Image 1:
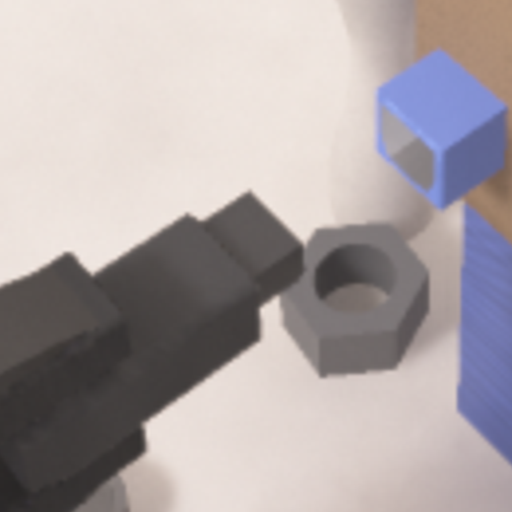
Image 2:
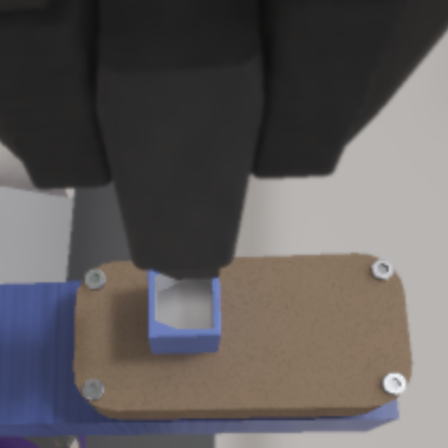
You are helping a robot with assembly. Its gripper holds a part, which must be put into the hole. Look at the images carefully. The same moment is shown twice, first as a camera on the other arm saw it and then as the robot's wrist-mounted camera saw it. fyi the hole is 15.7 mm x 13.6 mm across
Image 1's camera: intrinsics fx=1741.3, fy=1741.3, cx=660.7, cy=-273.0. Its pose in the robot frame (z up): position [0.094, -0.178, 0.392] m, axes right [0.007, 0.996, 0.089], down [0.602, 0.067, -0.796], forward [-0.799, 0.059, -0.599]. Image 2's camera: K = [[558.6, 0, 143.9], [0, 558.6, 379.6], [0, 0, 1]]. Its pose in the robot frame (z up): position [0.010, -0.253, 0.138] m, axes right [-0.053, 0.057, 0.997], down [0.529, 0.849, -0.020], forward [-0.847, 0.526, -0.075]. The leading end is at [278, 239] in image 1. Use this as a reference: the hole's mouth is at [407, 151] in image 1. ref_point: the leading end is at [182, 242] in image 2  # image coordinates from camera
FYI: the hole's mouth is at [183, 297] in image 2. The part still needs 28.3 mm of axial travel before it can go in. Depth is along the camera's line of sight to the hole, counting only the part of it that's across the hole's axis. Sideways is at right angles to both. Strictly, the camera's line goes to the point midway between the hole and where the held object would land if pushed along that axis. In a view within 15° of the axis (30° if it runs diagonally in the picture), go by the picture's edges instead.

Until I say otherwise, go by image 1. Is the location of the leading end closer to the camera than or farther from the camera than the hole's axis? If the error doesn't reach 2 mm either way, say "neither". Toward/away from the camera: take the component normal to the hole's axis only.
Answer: neither

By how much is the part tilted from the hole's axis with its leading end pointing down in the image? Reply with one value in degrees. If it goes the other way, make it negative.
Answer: 0

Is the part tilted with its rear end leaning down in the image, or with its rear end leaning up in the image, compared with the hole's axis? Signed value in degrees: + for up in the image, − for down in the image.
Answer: 0

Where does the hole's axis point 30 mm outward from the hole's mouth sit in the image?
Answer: [270, 245]

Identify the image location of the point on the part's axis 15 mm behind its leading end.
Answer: [203, 290]

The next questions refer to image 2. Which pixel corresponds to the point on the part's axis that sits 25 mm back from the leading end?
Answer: [180, 161]

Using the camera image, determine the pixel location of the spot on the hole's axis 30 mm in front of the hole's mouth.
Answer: [182, 238]

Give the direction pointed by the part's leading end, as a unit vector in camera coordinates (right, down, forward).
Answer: [0.08, 0.22, 0.97]

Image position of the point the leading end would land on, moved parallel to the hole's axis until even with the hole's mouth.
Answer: [183, 297]

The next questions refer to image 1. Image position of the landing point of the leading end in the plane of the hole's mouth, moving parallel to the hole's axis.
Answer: [407, 151]
